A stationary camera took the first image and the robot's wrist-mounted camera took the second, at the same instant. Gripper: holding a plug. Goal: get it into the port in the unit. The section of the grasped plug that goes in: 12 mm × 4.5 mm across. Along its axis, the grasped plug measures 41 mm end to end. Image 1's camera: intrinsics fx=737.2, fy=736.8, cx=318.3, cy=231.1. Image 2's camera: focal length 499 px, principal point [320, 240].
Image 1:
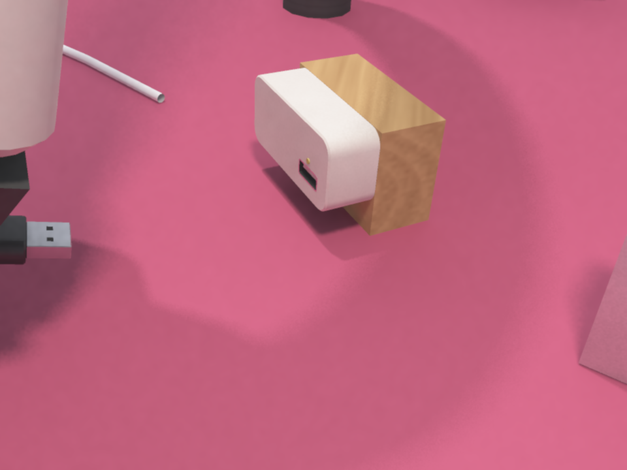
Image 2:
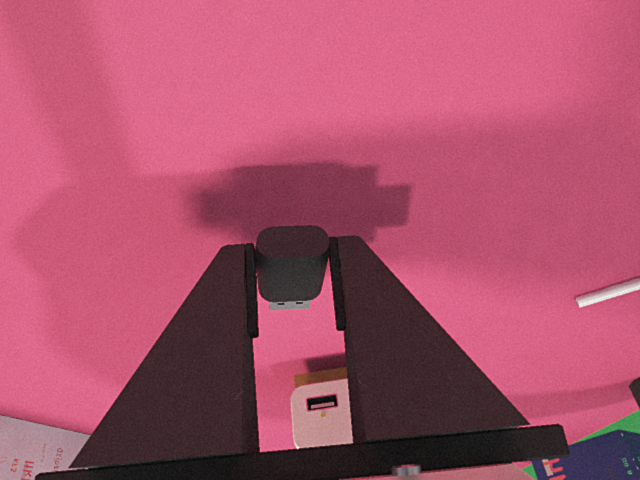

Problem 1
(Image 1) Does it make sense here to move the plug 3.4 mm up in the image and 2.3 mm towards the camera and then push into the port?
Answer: No. Swing the plug's tail end 15 degrees down in the image and 2 degrees towards the camera, pivoting on its tip. Then make that move, and push it straight in.
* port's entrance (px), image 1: [307, 174]
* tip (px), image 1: [70, 240]
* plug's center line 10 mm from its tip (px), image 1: [33, 239]
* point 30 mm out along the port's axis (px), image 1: [222, 194]
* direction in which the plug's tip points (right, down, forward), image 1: [0.93, 0.02, 0.37]
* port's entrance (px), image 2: [322, 402]
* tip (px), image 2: [289, 302]
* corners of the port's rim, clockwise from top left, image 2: [306, 398], [336, 394], [337, 406], [307, 410]
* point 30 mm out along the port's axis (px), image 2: [312, 375]
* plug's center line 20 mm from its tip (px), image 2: [290, 276]
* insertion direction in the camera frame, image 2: [0.12, 0.59, 0.80]
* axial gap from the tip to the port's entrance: 77.1 mm
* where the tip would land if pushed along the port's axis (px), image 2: [320, 392]
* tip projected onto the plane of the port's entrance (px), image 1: [307, 185]
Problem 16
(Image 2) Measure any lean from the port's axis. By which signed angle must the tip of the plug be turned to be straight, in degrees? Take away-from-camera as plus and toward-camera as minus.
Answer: -13°
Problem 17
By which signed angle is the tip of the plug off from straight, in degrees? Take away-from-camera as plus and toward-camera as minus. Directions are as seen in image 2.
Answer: +13°
